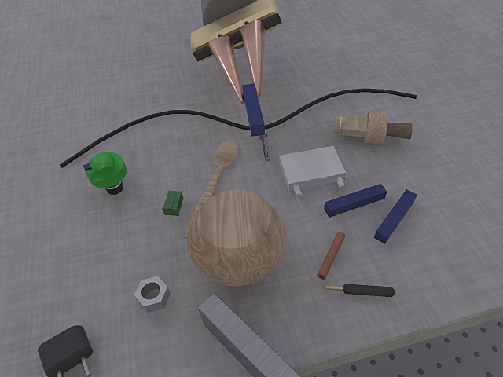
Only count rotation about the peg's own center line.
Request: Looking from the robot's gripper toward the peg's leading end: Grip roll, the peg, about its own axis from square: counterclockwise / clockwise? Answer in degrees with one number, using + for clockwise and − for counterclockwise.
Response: -19
